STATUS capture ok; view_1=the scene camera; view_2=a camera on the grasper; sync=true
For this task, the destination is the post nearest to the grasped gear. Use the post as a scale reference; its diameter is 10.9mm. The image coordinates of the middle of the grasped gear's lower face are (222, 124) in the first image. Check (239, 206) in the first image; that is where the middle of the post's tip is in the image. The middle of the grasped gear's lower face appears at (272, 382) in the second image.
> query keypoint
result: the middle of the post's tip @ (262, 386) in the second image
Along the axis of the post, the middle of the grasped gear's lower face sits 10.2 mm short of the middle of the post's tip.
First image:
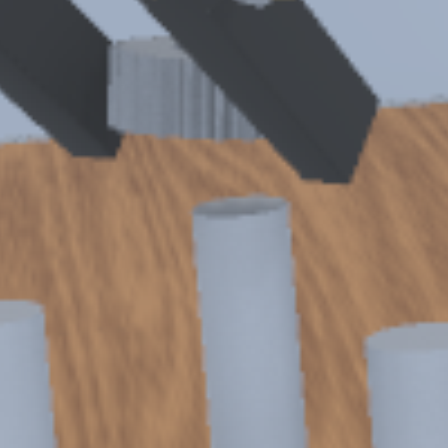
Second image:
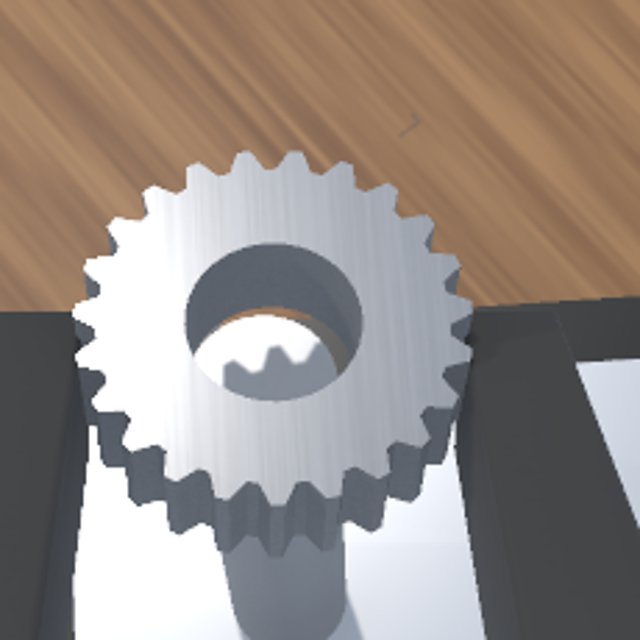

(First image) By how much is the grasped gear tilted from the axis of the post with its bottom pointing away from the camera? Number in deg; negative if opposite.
-2
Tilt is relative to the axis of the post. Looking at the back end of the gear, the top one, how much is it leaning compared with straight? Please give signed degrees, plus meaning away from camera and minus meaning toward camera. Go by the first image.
+2°
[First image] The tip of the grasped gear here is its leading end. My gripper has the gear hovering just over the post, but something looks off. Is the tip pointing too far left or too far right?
Too far left.
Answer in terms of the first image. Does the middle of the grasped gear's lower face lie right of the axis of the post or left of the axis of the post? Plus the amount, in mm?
Left, 1.2 mm
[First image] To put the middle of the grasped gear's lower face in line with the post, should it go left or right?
Right
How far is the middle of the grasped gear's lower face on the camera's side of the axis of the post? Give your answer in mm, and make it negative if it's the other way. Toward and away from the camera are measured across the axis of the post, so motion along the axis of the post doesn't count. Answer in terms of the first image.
3.7
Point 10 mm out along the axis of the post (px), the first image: (232, 119)
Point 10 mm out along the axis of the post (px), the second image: (255, 331)
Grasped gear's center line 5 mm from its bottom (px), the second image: (273, 347)
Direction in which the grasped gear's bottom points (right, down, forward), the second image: [-0.01, 0.42, 0.91]
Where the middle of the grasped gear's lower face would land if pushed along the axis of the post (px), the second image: (278, 434)
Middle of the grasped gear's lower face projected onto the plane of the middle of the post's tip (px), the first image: (229, 213)
